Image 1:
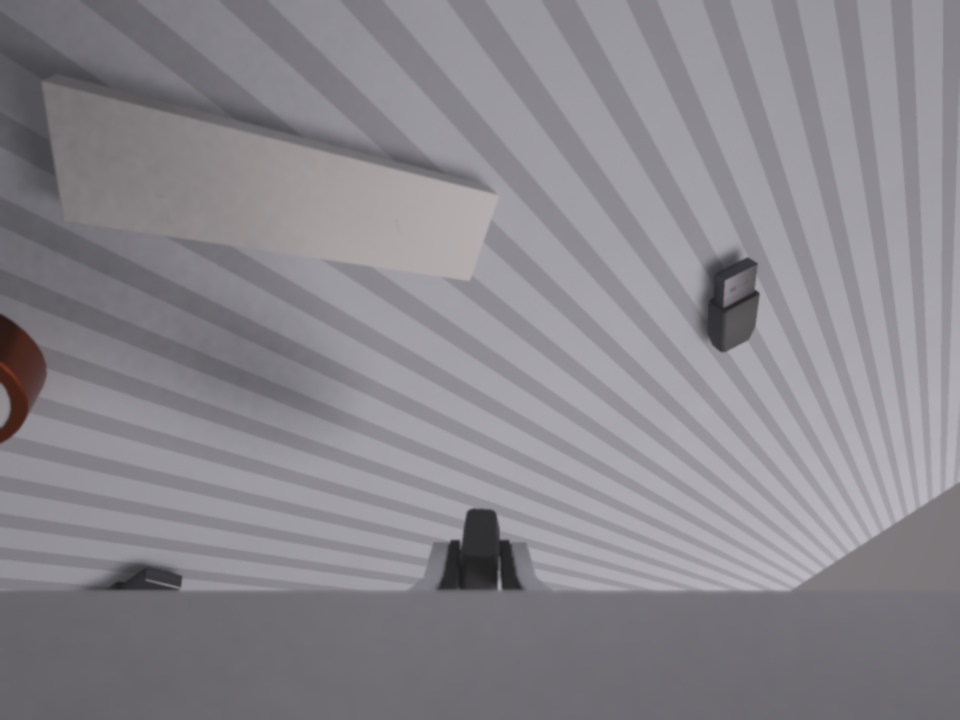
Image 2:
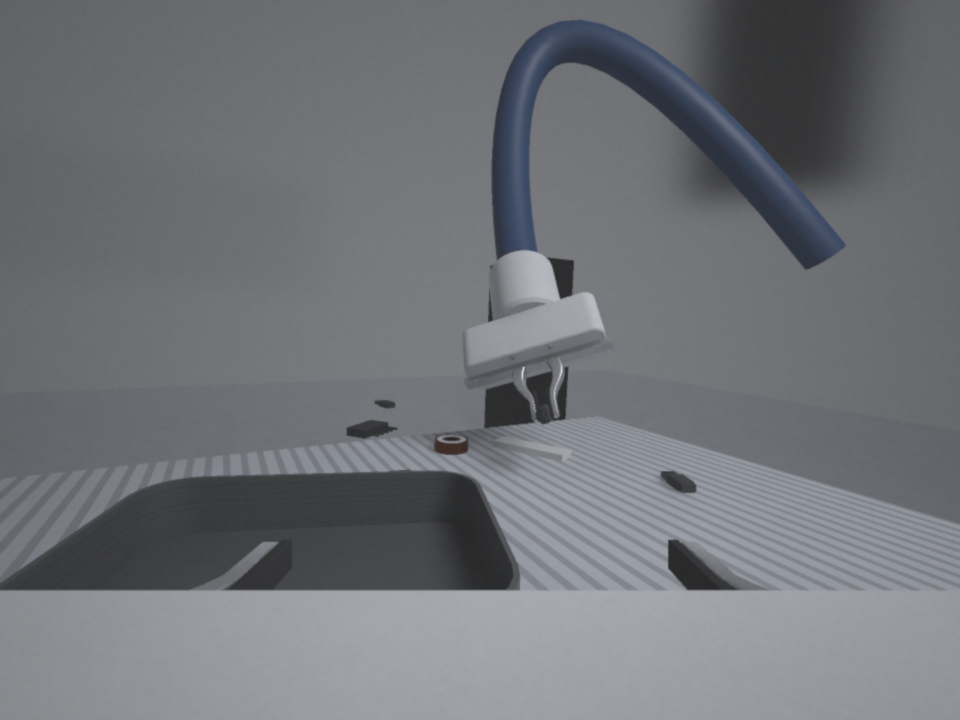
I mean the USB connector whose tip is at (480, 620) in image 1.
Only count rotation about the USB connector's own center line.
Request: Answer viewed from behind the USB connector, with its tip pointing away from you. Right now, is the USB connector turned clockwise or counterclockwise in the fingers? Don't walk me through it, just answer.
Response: Clockwise
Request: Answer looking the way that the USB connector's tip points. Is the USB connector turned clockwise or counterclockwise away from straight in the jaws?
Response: Clockwise
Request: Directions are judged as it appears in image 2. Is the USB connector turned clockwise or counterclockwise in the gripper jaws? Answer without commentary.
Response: Counterclockwise
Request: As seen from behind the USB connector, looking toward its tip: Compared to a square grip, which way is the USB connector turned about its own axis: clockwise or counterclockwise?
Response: Clockwise
